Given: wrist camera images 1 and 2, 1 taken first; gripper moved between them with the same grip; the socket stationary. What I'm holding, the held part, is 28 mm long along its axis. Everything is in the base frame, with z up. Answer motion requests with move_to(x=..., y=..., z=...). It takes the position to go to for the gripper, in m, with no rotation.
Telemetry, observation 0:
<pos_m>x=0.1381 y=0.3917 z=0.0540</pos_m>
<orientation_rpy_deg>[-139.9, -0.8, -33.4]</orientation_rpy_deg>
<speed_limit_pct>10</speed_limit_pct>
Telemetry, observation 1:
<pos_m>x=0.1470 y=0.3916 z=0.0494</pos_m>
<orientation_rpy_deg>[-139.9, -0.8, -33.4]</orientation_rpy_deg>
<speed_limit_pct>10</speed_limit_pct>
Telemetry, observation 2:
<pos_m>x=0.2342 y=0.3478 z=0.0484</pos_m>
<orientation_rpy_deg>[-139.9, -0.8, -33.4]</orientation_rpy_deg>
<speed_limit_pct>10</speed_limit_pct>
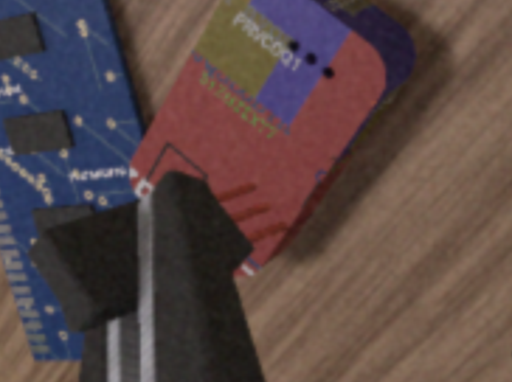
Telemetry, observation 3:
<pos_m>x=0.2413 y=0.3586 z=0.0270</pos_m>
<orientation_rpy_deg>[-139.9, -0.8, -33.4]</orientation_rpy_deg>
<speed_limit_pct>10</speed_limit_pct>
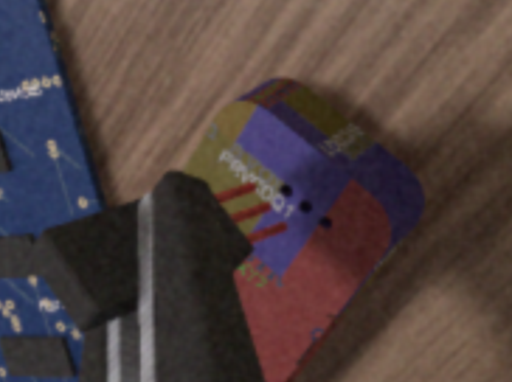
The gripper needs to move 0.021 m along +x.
move_to(x=0.2623, y=0.3586, z=0.0270)
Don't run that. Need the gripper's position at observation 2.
x=0.2342 y=0.3478 z=0.0484
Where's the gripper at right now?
x=0.2413 y=0.3586 z=0.0270
